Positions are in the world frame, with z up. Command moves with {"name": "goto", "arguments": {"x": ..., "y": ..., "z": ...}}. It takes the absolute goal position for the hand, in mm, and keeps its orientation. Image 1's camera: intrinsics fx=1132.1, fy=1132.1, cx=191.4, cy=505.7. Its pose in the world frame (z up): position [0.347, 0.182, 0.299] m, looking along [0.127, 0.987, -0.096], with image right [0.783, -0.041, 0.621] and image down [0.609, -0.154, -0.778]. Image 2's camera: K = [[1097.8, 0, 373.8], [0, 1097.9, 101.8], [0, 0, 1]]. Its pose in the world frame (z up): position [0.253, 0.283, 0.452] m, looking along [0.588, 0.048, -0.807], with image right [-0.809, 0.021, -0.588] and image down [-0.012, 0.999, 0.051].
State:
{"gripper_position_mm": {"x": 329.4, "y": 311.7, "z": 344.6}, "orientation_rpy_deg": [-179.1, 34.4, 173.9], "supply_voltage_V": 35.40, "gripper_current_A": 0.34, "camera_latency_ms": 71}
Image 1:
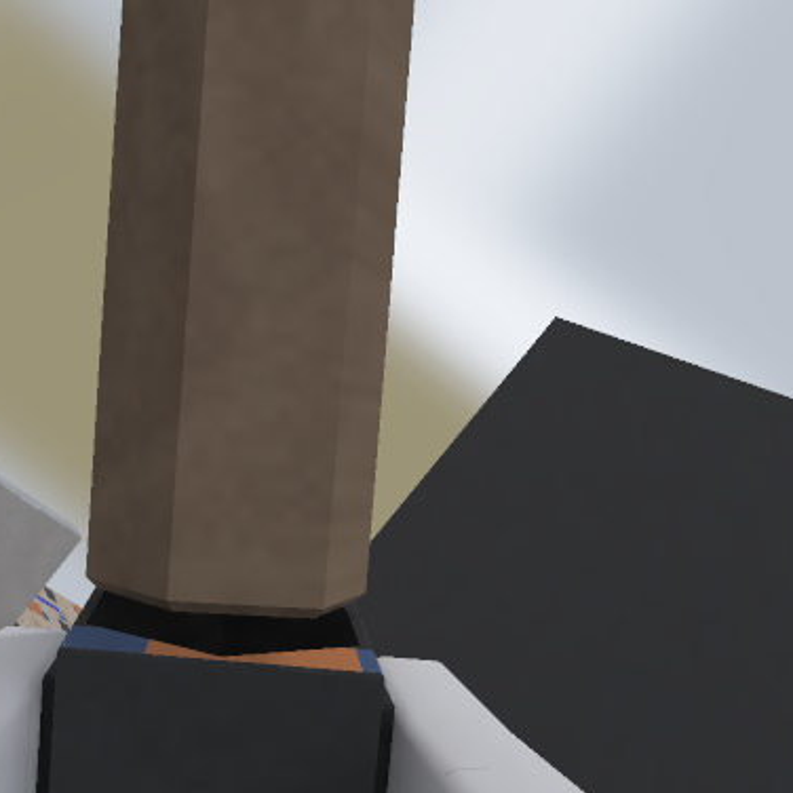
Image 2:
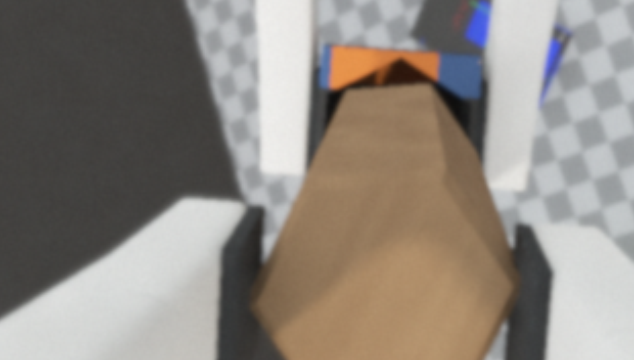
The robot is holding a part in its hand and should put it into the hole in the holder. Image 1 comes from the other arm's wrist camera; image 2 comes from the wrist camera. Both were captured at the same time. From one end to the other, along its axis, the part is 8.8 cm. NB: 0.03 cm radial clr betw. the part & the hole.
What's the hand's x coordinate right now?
329.4 mm
